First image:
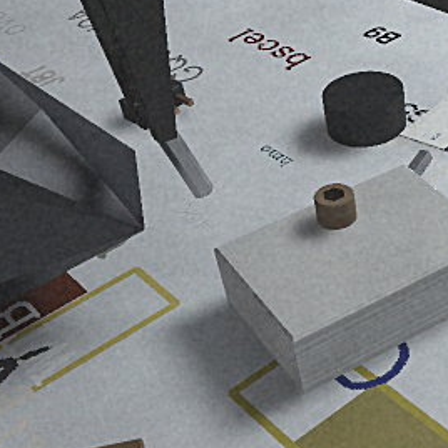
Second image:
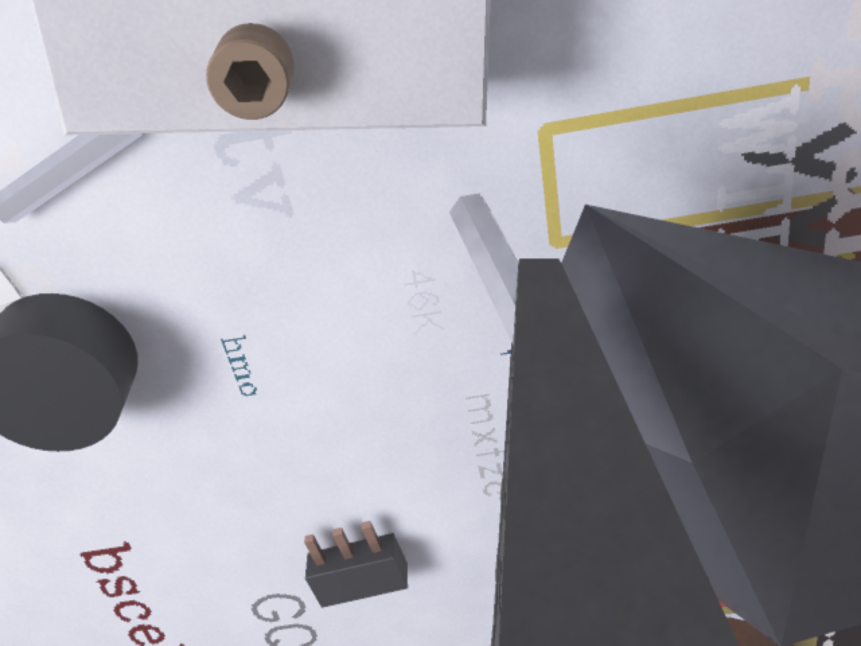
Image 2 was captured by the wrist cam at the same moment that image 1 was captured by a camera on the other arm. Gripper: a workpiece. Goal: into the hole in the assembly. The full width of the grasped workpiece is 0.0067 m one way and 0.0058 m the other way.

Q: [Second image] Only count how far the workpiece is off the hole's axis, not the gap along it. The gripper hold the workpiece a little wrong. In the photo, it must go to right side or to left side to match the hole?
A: Left side
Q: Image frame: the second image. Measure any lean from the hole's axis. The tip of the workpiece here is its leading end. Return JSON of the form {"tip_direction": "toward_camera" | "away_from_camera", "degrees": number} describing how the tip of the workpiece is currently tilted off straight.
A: {"tip_direction": "toward_camera", "degrees": 11}
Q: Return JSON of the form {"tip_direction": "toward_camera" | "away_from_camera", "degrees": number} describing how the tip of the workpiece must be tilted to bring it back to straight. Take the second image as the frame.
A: {"tip_direction": "away_from_camera", "degrees": 11}
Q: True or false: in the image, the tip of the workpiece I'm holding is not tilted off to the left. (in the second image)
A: False
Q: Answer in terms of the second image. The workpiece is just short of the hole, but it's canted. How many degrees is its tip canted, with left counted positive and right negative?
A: +15°
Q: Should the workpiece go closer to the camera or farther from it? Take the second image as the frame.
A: Closer
